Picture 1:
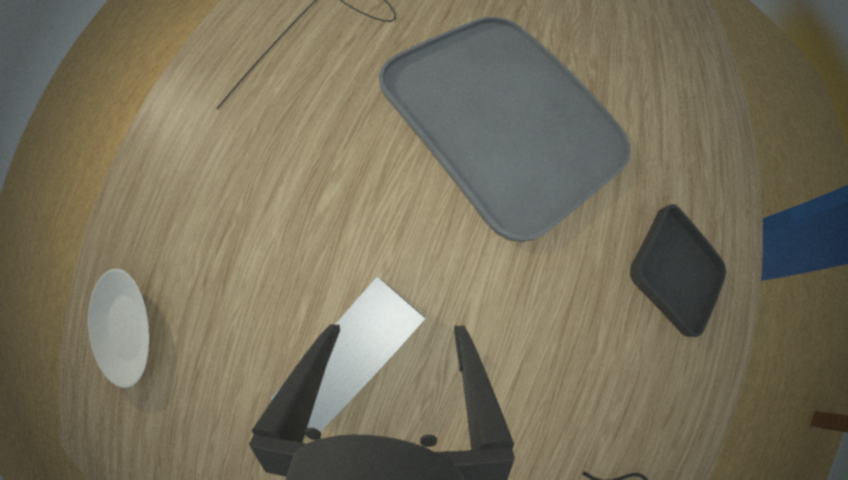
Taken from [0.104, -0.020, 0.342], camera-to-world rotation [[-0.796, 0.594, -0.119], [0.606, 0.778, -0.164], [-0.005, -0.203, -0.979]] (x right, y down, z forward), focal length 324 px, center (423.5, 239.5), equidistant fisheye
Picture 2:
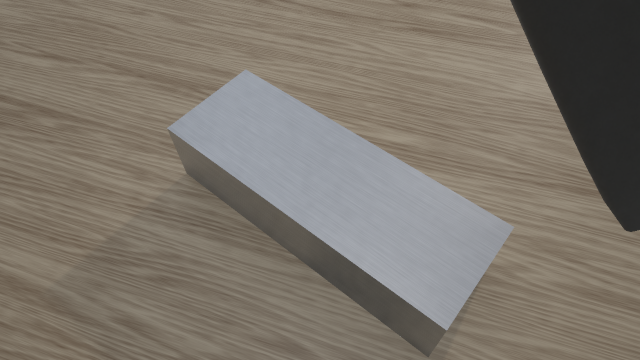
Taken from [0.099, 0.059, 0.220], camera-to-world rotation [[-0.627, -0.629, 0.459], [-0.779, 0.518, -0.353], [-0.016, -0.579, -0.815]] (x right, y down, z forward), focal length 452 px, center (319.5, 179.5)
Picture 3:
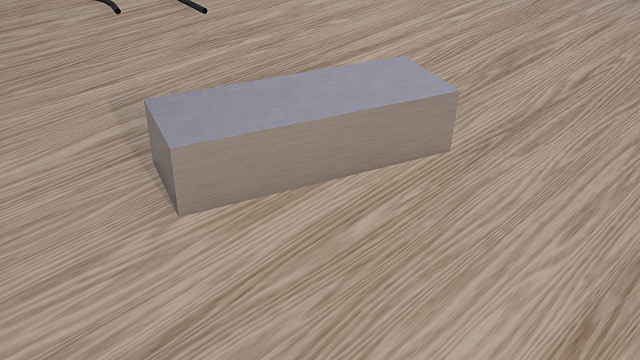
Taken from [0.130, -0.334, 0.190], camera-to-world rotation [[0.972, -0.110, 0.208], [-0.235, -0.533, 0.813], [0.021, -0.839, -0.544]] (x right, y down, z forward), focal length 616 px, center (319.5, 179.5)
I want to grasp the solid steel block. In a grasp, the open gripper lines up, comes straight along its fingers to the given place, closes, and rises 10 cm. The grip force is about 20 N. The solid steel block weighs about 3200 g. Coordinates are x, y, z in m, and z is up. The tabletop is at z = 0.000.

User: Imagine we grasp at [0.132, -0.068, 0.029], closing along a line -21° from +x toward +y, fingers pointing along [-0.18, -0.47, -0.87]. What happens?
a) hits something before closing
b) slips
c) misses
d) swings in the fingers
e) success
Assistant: b
